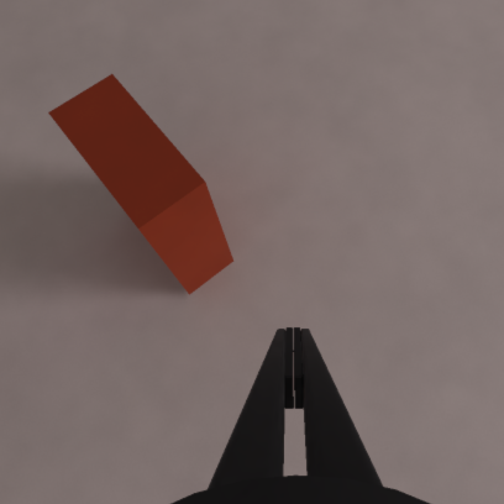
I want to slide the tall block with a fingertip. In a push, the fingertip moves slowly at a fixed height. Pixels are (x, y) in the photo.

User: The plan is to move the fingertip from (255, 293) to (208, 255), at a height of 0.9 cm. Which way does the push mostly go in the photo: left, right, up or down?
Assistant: left

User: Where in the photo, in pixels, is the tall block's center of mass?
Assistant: (155, 198)

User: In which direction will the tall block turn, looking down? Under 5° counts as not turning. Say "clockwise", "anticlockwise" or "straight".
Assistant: straight
